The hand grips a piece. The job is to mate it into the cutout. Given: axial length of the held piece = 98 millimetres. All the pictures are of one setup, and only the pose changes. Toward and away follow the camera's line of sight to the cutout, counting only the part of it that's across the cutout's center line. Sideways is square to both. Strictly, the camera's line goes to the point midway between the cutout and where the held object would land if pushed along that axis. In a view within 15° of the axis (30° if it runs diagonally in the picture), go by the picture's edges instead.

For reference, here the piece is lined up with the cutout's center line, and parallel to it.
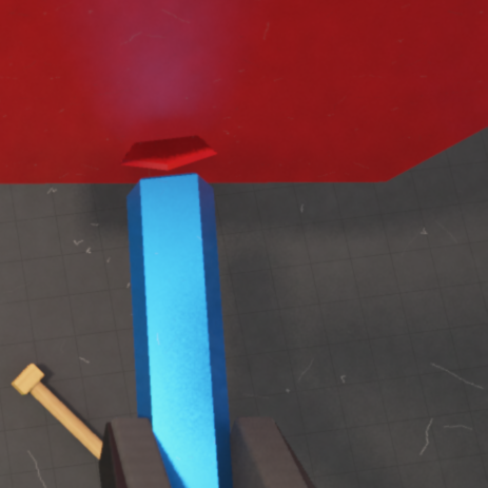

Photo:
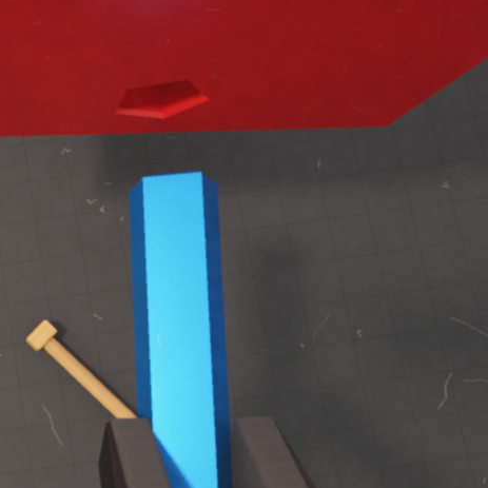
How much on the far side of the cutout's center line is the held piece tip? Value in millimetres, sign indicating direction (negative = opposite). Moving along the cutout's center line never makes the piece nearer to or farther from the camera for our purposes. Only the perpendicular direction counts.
-4.6

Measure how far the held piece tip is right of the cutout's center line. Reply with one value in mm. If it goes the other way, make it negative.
1.7

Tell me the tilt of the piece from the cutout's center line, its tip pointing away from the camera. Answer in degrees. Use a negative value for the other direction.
-2

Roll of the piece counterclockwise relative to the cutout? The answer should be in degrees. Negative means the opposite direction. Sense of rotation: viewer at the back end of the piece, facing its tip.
-3

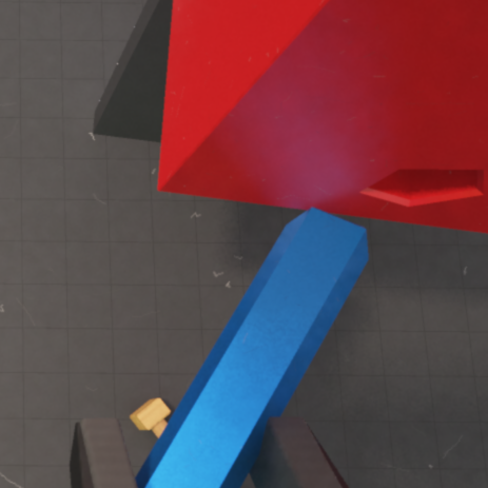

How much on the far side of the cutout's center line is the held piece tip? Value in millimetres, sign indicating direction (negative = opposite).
15.6

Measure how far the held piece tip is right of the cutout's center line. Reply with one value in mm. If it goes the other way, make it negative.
-15.8

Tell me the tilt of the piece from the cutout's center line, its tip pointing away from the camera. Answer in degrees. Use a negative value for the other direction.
17

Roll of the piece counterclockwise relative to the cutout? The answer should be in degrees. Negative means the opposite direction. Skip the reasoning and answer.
0

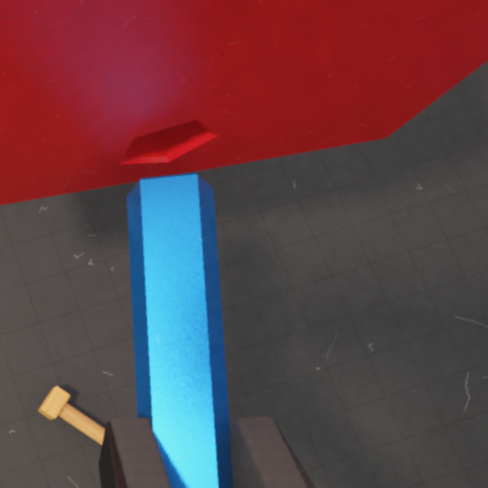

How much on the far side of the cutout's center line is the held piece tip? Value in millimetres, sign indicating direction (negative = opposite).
4.5

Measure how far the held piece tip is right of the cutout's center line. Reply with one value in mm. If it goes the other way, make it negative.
-1.7

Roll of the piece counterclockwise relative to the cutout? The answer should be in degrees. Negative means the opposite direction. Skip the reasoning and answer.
-1

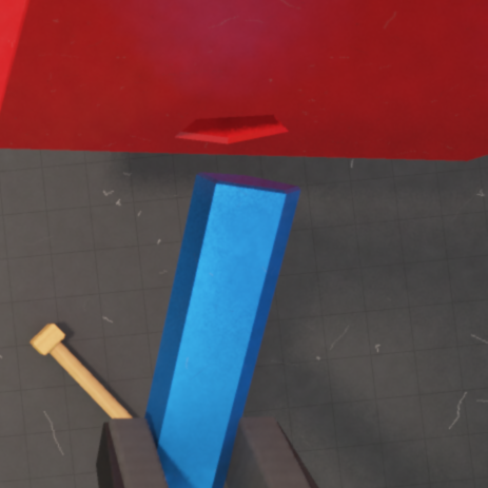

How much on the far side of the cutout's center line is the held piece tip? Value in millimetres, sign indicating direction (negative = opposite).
-7.0

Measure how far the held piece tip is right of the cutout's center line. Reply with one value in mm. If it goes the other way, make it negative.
3.1

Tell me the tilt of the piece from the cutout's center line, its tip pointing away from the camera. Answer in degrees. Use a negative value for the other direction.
-17

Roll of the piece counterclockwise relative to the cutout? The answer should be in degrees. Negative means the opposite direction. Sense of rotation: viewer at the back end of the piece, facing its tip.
0
